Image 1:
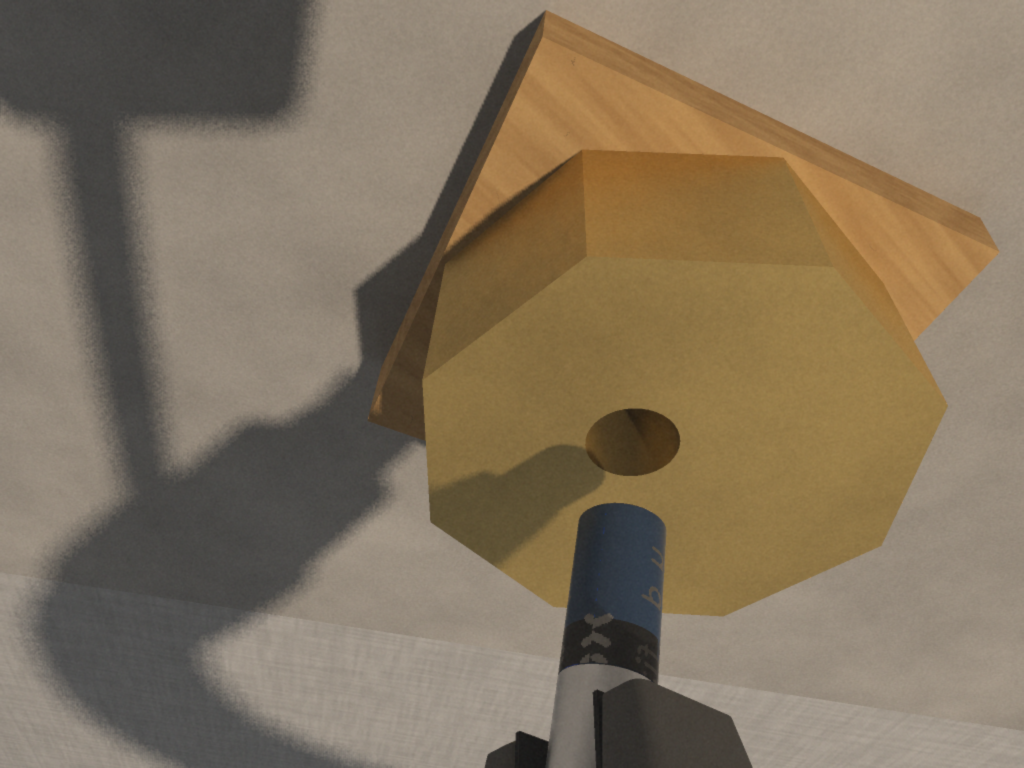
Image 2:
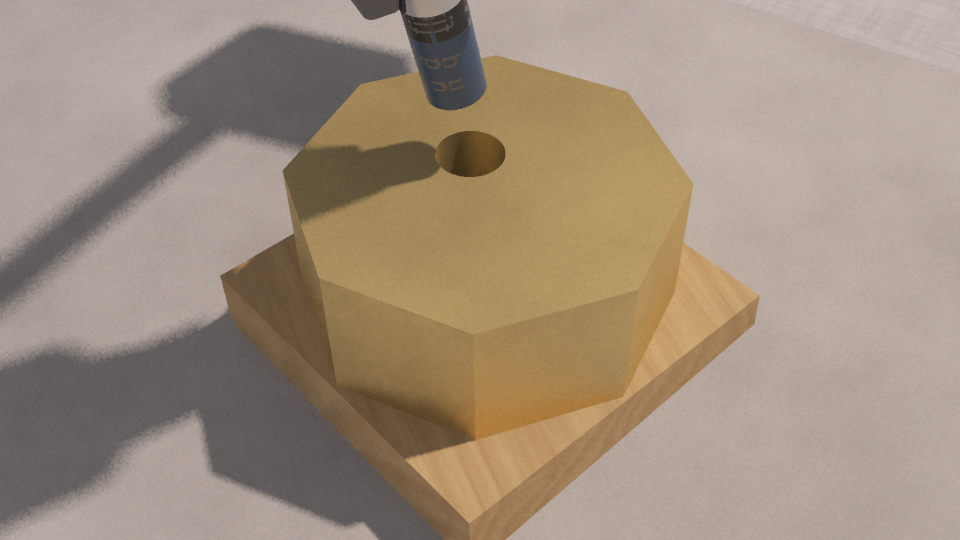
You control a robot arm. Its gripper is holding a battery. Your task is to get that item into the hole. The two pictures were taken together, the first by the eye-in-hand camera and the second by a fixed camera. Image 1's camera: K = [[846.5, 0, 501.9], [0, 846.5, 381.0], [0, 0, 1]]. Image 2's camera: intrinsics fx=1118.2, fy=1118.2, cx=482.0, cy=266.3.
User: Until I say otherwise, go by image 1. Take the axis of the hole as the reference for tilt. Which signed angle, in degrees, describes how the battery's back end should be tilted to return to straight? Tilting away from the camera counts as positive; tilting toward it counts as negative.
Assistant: -8°
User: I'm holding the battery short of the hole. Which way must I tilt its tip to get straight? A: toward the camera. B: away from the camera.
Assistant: B
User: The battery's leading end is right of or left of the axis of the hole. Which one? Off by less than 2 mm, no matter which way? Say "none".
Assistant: Left
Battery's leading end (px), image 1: (622, 525)
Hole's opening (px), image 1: (632, 443)
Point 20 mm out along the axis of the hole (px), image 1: (640, 529)
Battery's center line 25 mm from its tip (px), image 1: (608, 673)
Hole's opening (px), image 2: (470, 153)
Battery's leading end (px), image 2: (456, 89)
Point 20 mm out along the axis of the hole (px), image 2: (468, 86)
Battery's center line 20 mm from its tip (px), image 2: (437, 20)
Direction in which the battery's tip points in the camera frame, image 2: [0.18, 0.61, 0.77]
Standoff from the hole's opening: 18.7 mm
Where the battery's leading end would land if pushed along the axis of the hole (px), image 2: (458, 152)
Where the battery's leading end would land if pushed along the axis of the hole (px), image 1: (616, 445)
